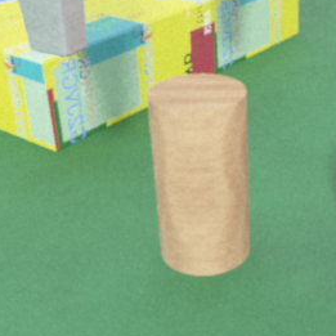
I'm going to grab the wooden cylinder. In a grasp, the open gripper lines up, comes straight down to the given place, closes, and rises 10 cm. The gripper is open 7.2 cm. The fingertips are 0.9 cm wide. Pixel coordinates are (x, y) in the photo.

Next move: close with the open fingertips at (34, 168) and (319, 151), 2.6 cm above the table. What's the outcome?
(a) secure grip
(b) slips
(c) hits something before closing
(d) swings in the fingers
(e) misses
a
